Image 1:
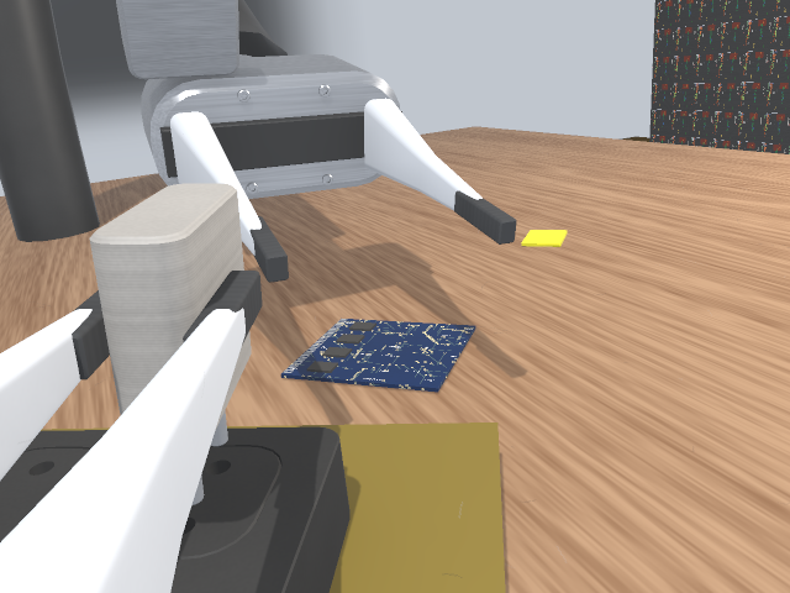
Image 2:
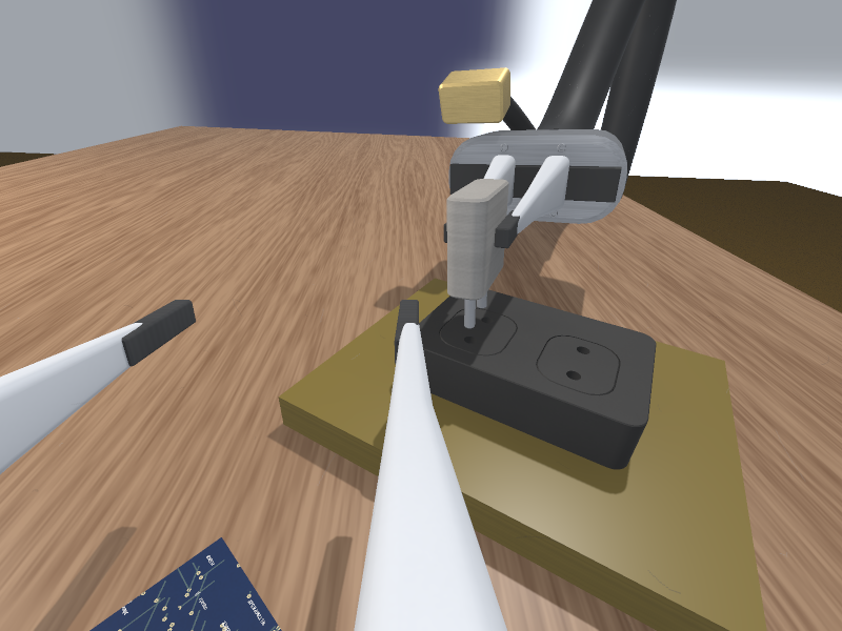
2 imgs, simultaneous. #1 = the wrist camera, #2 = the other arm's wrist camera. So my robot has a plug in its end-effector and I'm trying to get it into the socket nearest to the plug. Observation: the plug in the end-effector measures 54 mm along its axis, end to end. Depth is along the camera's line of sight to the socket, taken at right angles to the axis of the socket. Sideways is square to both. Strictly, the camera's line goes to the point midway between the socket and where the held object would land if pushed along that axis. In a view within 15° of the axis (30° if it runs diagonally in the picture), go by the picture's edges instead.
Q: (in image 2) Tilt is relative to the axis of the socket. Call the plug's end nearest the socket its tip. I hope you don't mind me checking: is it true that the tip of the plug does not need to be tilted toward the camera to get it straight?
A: Yes

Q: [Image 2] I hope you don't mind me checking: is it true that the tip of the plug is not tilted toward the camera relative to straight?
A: No

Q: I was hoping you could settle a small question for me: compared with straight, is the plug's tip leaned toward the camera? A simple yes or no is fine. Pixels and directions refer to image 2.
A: Yes

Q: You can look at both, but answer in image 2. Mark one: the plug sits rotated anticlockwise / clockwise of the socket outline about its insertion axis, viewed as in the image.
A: anticlockwise

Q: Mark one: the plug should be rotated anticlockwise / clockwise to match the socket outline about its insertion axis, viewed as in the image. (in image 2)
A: clockwise

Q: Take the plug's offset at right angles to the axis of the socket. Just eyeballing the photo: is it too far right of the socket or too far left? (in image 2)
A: It's too far left.

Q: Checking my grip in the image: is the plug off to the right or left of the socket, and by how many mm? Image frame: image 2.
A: Left, 2 mm

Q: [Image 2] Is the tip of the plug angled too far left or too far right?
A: Too far right

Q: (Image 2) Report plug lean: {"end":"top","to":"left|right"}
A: {"end":"top","to":"left"}

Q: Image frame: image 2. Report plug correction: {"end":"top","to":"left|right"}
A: {"end":"top","to":"right"}
